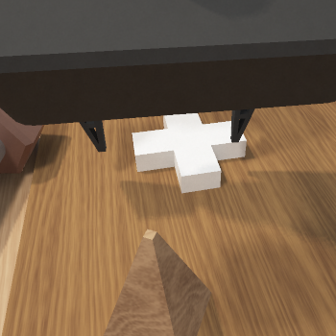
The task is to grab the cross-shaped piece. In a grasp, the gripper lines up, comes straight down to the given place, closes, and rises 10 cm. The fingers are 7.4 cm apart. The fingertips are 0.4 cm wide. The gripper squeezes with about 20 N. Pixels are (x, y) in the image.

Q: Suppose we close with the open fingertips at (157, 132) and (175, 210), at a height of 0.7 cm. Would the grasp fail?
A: No.
